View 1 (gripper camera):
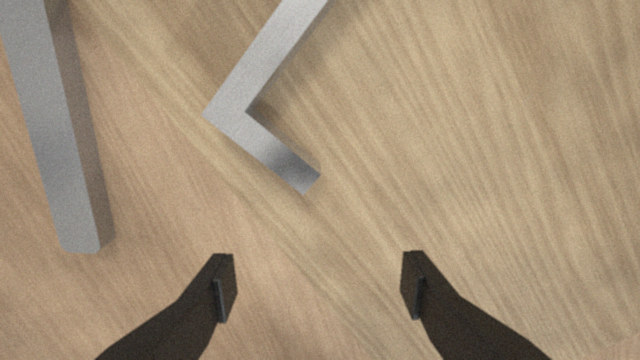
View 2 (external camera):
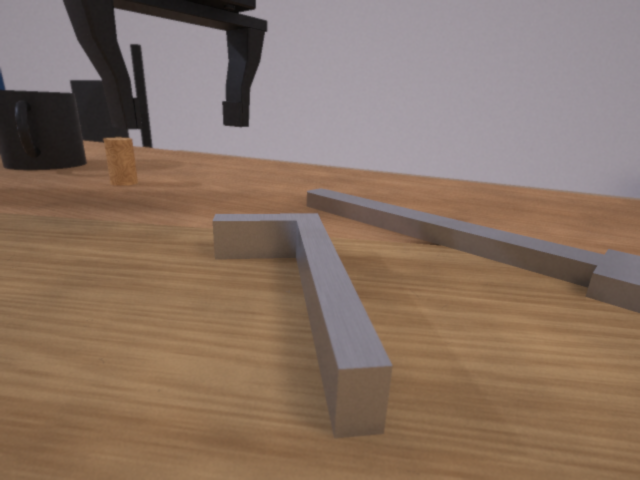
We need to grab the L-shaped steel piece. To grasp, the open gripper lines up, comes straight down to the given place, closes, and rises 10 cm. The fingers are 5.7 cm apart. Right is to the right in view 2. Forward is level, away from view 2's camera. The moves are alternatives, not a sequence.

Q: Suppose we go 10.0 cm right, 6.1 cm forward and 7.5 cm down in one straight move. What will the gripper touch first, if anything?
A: The wrench

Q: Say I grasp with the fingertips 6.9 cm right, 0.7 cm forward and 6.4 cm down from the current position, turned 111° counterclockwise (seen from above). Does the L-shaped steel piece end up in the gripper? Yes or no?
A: No

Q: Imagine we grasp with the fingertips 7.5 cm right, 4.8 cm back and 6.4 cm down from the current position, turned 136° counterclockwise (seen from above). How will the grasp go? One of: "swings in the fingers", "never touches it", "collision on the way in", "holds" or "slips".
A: holds

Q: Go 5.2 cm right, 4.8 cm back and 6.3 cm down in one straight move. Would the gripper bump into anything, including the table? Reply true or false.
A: true

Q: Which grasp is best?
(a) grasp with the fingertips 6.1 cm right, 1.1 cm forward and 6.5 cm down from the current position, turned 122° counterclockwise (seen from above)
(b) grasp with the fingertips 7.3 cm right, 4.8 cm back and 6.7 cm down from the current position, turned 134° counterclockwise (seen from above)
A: (b)
